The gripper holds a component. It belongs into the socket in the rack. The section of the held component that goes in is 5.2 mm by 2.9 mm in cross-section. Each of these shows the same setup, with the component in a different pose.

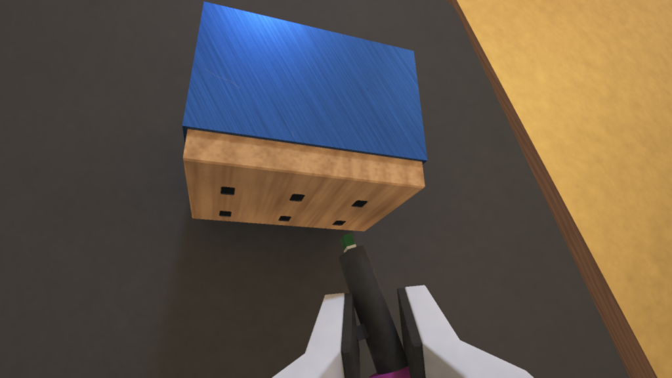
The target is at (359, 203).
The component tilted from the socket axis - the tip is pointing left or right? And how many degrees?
left, 17.8°
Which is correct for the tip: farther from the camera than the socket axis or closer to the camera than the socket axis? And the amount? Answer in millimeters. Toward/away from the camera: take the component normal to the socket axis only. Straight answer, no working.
farther, 0.5 mm
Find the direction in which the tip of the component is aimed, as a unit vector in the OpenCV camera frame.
[-0.32, -0.87, 0.37]

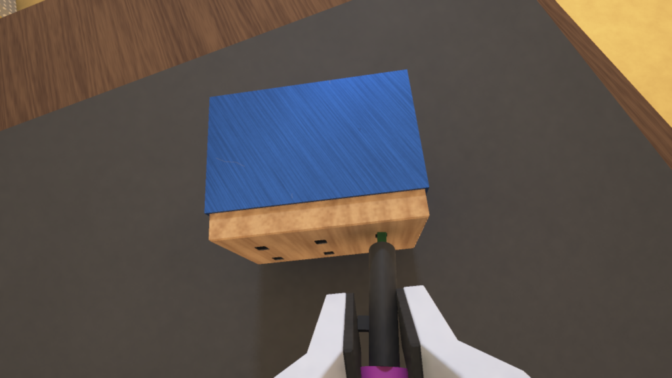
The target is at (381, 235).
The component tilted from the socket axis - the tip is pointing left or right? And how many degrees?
right, 5.9°
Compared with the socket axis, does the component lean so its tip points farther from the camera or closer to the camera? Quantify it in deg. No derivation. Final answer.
farther, 11.7°
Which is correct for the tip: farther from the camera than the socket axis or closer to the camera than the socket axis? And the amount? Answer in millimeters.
closer, 4.0 mm
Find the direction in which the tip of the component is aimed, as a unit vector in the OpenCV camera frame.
[0.05, -0.85, 0.52]

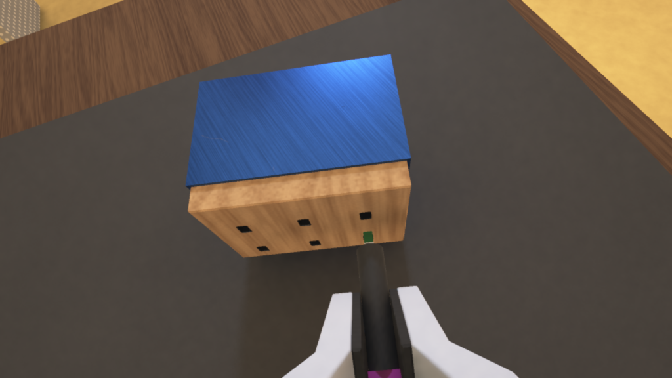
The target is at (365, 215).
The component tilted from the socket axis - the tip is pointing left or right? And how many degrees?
0.0°
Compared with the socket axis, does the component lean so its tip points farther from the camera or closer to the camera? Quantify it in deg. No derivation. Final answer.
0.0°
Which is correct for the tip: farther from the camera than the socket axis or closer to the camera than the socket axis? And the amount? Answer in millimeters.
0.0 mm
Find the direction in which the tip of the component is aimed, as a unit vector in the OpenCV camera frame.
[-0.07, -0.88, 0.46]

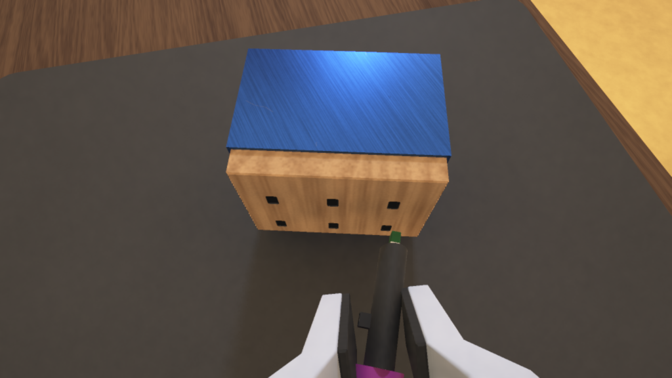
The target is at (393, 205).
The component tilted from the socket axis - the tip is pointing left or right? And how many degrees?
right, 8.0°
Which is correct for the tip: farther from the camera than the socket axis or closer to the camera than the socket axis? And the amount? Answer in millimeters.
closer, 1.7 mm
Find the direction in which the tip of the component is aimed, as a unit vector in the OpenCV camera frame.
[0.19, -0.88, 0.44]

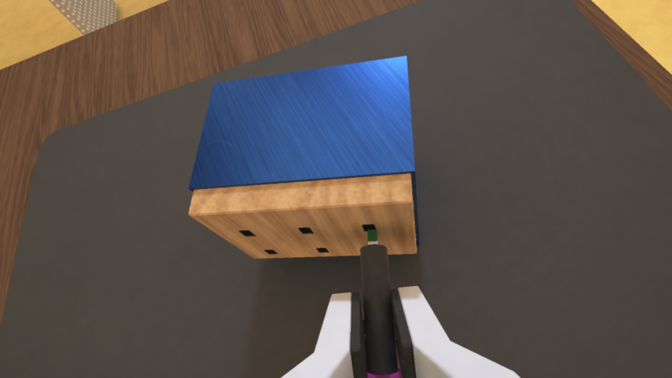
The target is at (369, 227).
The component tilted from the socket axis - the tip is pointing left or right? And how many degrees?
left, 3.5°
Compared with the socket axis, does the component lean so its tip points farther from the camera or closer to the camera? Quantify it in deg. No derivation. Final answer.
closer, 6.3°
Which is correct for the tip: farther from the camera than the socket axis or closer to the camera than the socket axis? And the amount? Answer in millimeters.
farther, 1.0 mm
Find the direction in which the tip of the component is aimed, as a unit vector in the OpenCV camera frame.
[-0.04, -0.94, 0.35]

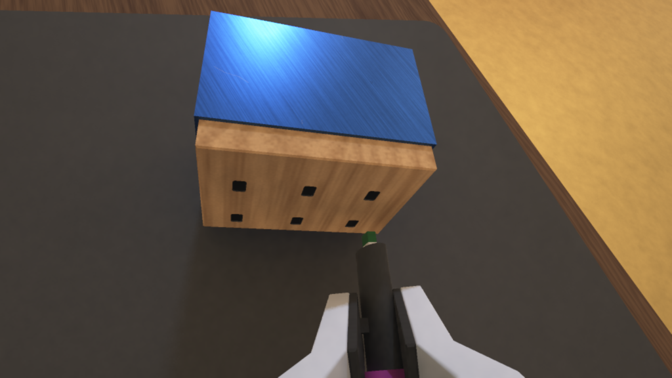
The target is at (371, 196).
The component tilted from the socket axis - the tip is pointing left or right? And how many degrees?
right, 0.2°
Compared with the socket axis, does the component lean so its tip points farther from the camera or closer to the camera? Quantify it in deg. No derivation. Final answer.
closer, 2.3°
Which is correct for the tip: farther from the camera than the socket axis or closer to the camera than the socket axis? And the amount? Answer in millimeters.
farther, 5.9 mm
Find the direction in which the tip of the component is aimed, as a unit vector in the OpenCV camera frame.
[-0.07, -0.88, 0.46]

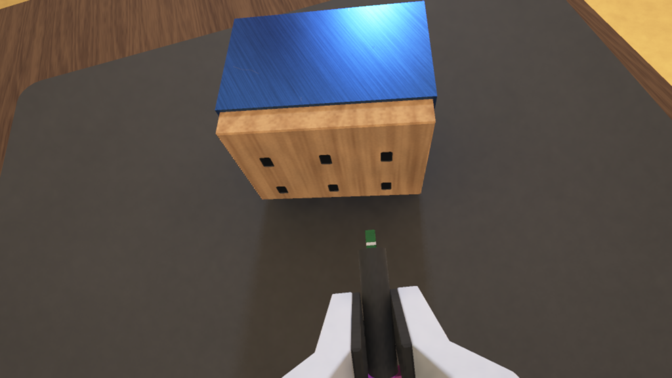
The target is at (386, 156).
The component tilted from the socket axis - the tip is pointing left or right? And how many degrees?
left, 3.5°
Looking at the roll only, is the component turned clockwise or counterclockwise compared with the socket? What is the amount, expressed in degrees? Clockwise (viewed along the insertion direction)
0.0°
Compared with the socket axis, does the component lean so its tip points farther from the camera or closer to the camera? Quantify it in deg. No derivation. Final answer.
closer, 13.9°
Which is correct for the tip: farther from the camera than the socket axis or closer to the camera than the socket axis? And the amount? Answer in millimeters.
farther, 0.3 mm
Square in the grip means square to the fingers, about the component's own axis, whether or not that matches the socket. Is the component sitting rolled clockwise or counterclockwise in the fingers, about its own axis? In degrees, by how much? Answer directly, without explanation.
counterclockwise, 0.8°
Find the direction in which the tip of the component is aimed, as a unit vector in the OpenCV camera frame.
[-0.07, -0.97, 0.23]

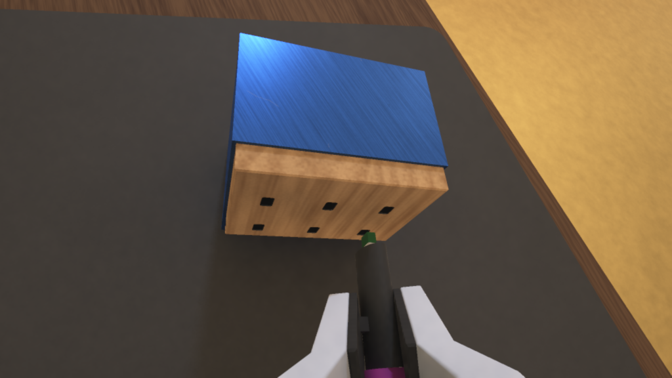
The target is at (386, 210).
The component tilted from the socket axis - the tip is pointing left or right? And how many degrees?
left, 0.1°
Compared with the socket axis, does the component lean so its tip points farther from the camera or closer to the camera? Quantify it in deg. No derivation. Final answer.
farther, 2.7°
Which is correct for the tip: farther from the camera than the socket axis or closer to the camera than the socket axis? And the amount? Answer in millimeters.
closer, 5.0 mm
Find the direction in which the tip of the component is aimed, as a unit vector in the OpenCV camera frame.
[-0.07, -0.86, 0.50]
